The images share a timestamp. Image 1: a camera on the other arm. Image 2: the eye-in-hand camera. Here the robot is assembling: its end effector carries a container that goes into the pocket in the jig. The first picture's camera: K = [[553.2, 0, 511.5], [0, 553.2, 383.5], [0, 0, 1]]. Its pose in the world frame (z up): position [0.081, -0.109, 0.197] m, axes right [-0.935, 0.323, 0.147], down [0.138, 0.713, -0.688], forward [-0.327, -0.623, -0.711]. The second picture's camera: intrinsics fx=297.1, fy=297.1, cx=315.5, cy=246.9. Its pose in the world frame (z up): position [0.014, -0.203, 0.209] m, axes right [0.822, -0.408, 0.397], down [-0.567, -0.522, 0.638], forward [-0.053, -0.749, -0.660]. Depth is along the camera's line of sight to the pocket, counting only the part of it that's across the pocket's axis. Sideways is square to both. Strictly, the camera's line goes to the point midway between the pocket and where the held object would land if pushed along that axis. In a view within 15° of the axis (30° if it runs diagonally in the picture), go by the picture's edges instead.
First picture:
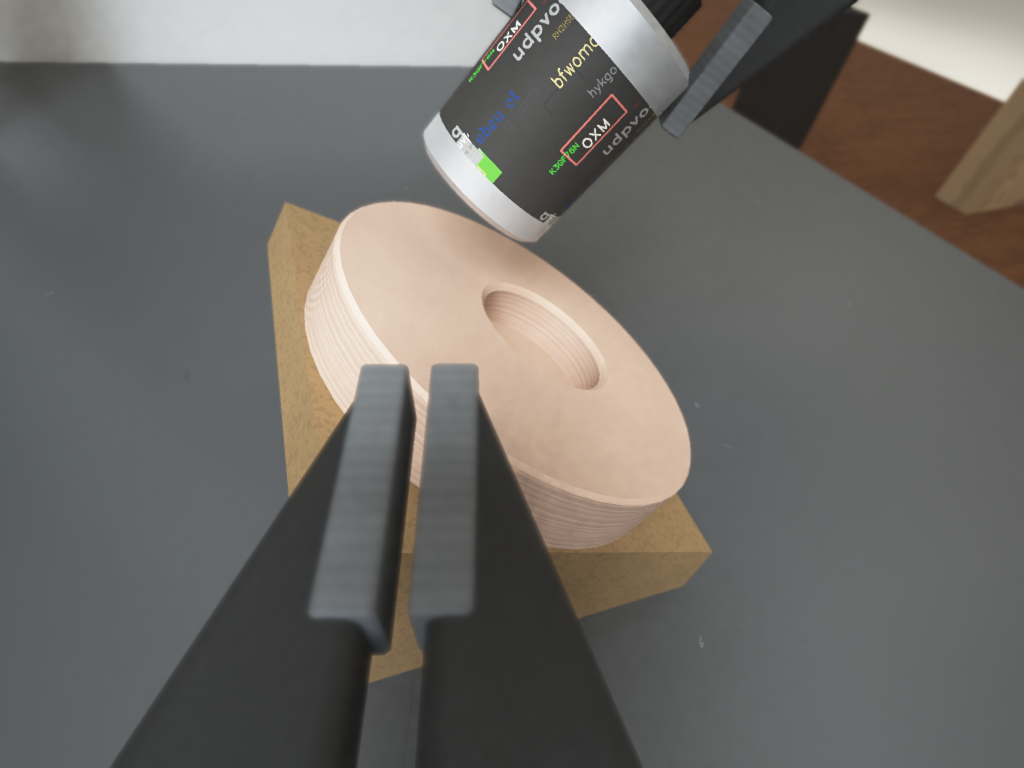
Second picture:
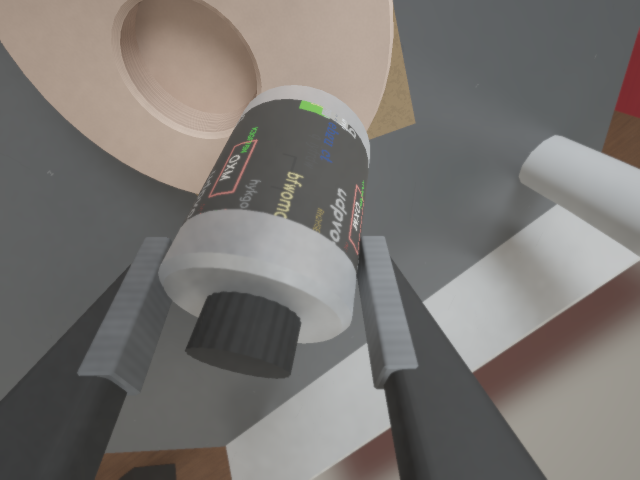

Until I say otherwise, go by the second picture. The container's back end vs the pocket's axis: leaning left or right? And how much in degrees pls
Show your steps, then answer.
Leading end at [304, 148]
50 mm back along its center line: [268, 267]
If it were straight, that would be at [298, 268]
The difference has a component of 26.4 px left
At about 3.69 px/mm, that's 26.4 / 3.69 = 7.2 mm
Its back end leans asin(7.2 / 50) = 8° that way, so its leading end points right
Answer: Left, 8 deg
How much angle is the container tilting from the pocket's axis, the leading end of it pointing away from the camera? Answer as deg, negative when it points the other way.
-4
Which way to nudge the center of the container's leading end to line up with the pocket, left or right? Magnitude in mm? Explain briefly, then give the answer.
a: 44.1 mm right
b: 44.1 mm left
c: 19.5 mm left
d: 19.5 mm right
Leading end at [304, 148], pocket at [191, 78]
Gap along the axis ≈ 24.8 mm
Pushed straight in, it lands at [306, 109]
Its miss has a component of 120.4 px right
Scale that way ≈ 2.73 px/mm
Offset = 120.4 / 2.73 = 44.1 mm
Answer: b
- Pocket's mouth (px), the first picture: [547, 333]
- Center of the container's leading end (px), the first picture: [480, 190]
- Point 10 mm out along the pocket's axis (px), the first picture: [564, 311]
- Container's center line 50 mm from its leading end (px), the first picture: [599, 53]
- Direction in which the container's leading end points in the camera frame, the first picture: [-0.68, 0.60, 0.43]
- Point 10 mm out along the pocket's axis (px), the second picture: [184, 92]
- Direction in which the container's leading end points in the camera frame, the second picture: [0.17, -0.82, 0.55]
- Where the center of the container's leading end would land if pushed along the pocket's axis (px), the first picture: [441, 253]
